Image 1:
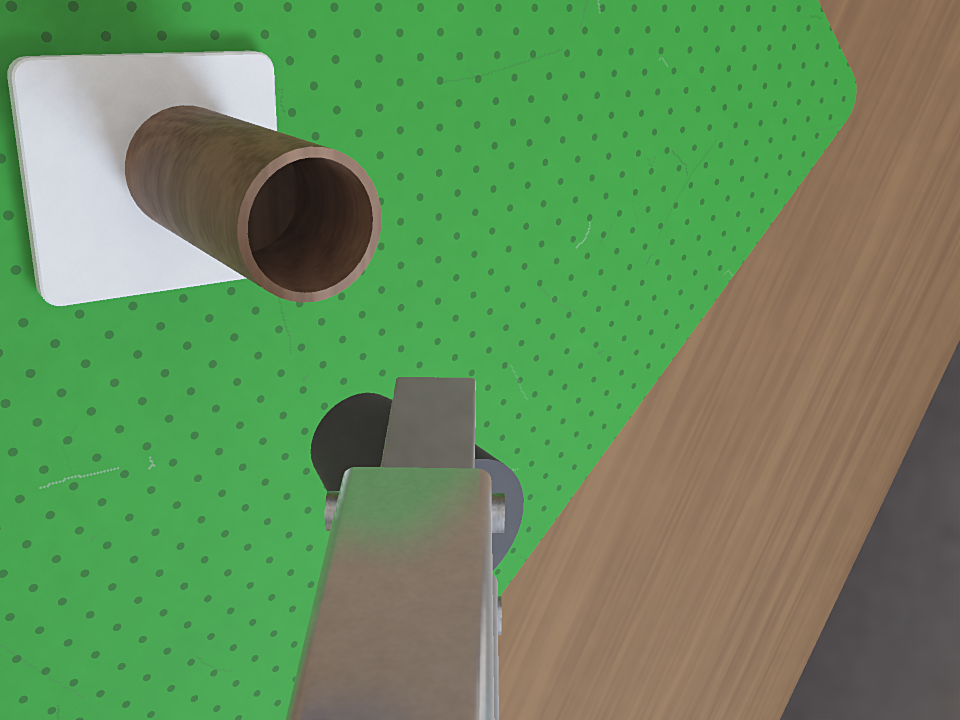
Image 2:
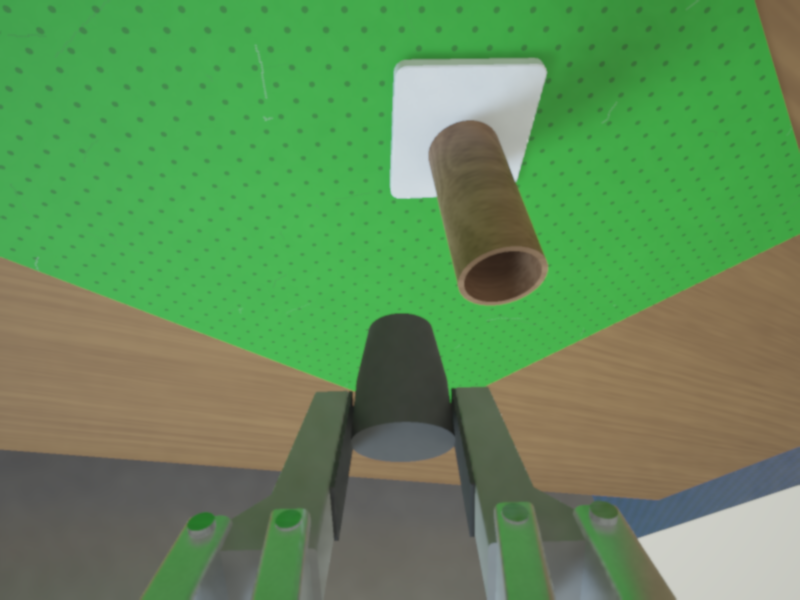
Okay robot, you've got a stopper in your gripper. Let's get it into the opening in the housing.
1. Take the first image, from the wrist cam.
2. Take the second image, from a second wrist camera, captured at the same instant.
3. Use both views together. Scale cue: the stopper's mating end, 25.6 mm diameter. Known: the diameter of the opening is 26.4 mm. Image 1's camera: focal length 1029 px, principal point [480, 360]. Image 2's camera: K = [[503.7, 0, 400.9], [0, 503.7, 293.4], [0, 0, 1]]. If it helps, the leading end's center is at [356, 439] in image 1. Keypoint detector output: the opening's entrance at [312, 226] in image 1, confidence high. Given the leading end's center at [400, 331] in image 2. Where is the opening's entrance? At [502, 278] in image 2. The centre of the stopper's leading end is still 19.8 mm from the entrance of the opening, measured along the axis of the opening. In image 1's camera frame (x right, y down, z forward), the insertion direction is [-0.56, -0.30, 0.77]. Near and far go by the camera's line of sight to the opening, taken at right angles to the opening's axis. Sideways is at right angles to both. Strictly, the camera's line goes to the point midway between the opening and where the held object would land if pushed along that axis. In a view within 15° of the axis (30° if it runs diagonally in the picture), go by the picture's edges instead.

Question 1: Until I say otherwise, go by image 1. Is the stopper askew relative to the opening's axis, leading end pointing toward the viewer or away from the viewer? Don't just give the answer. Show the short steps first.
Leading end at [356, 439]
10 mm back along its center line: [383, 463]
If it were straight, that would be at [382, 459]
The difference has a component of 2.8 px away from the viewer
At about 4.33 px/mm, that's 2.8 / 4.33 = 0.6 mm
Its back end leans asin(0.6 / 10) = 3° that way, so its leading end points toward the viewer
Answer: toward
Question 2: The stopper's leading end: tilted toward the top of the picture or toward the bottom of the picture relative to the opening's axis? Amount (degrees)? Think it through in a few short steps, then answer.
Leading end at [356, 439]
10 mm back along its center line: [383, 463]
If it were straight, that would be at [382, 459]
The difference has a component of 3.7 px toward the bottom of the picture
At about 5.52 px/mm, that's 3.7 / 5.52 = 0.7 mm
Its back end leans asin(0.7 / 10) = 4° that way, so its leading end points toward the top of the picture
Answer: up, 4°
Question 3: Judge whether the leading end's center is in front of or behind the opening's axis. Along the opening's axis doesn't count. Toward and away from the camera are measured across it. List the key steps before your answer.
Image 1: leading end at [356, 439], opening at [312, 226]
Image 2: leading end at [400, 331], opening at [502, 278]
Let g be the gap along the axis, d the offset away from image 1's camera, and s the offset downward in image 1
s ≈ 30.1 mm
In image 1 it looks 23.7 mm out along the axis: 0.47 g + 0.87 d - 0.14 s = 23.7
In image 2 it looks 6.4 mm out along the axis: 0.8 g + 0.3 d - 0.52 s = 6.4
Solving: g = 19.5 mm, d = 21.6 mm
Answer: behind
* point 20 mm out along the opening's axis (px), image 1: [362, 249]
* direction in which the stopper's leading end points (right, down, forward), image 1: [-0.57, -0.39, 0.73]
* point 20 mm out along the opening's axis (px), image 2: [518, 327]
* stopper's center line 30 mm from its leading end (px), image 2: [402, 426]
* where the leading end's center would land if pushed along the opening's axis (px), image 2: [393, 281]
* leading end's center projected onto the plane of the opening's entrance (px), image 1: [311, 404]
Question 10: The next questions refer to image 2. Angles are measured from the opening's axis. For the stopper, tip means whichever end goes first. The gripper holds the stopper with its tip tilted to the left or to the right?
The tip is tilted to the right.
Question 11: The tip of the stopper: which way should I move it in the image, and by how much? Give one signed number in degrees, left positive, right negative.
5°
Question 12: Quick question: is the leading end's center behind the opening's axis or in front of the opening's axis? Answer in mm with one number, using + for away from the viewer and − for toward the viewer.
-11.2
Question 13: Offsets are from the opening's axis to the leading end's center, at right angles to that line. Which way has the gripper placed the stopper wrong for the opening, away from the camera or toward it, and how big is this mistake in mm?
Toward the camera, 11.2 mm.
